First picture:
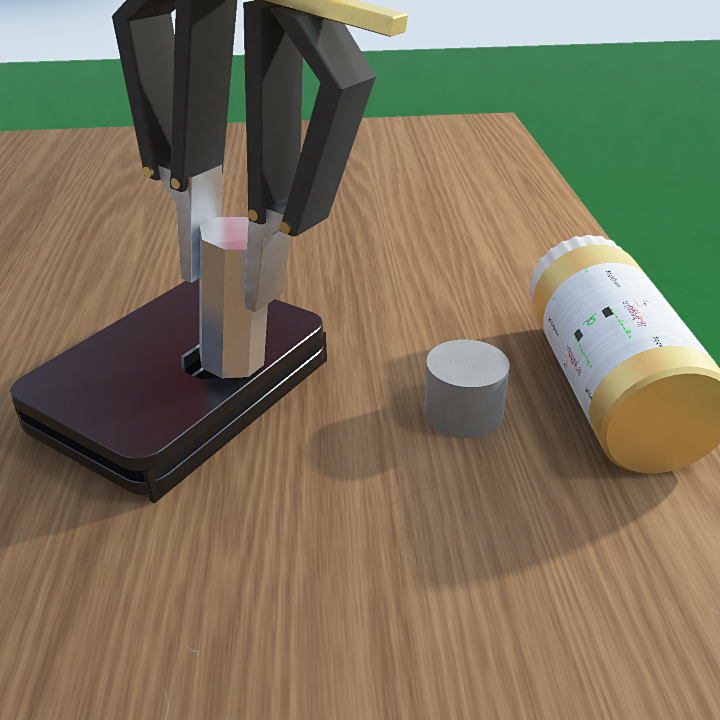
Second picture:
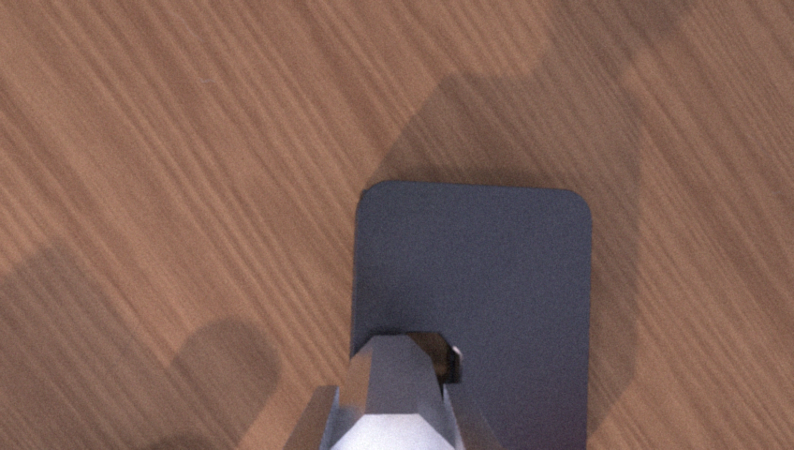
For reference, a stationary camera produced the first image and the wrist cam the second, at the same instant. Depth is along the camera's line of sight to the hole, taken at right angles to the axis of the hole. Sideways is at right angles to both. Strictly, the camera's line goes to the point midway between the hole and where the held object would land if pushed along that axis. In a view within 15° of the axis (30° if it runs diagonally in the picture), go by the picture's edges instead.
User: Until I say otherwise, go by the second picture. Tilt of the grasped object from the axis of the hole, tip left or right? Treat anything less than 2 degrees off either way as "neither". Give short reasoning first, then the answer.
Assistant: Tip at (391, 375)
50 mm back along its center line: (391, 441)
If it were straight, that would be at (416, 430)
The difference has a component of 27.0 px left
At about 3.93 px/mm, that's 27.0 / 3.93 = 6.9 mm
Its tail end leans asin(6.9 / 50) = 8° that way, so its tip points right
Final answer: right
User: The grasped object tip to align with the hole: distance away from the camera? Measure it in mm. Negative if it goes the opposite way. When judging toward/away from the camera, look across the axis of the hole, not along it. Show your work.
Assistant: The second picture: tip at (391, 375), hole at (422, 372)
The first picture: tip at (231, 358), hole at (213, 359)
Let g be the gap along the axis, d the offset away from the second picture's camera, and s the offset to the right in the second picture
s ≈ -10.6 mm
In the second picture it looks -5.8 mm out along the axis: 0.33 g + 0.94 d + 0.08 s = -5.8
In the first picture it looks -0.9 mm out along the axis: 0.83 g + 0.54 d + 0.15 s = -0.9
Solving: g = 5.5 mm, d = -7.2 mm
Final answer: +7.2
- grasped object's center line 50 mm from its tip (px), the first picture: (234, 267)
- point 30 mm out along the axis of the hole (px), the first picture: (206, 306)
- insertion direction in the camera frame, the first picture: [0.01, 0.82, 0.58]
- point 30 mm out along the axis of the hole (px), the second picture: (441, 399)
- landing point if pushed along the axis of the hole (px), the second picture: (389, 370)
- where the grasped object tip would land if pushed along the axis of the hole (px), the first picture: (233, 368)
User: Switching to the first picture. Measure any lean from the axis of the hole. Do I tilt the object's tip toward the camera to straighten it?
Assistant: Yes.
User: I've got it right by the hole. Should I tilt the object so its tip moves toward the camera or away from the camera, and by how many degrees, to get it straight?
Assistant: Tip toward the camera, 3°
